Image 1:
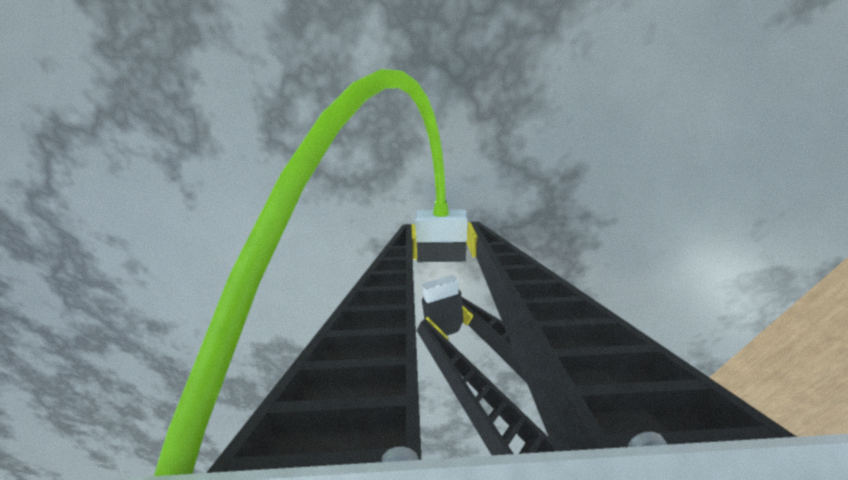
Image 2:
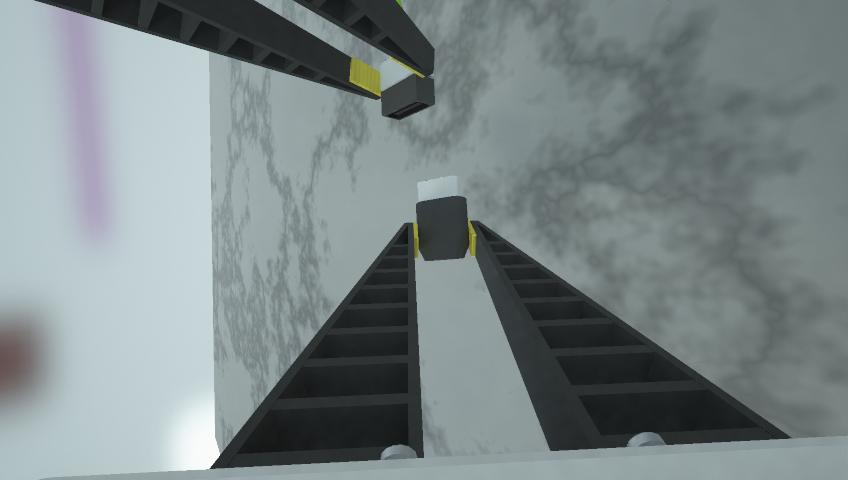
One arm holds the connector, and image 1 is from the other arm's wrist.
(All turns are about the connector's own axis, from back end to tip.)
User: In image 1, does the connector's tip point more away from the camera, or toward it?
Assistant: toward
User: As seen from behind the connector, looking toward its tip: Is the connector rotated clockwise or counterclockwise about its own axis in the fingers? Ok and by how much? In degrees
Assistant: counterclockwise, 29°
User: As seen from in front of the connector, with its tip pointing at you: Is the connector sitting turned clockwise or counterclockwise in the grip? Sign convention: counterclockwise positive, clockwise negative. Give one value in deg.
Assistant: -29
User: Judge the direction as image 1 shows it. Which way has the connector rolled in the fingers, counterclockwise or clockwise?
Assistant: clockwise
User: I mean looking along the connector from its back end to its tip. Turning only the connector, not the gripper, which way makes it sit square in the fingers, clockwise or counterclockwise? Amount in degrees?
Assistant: clockwise, 29°
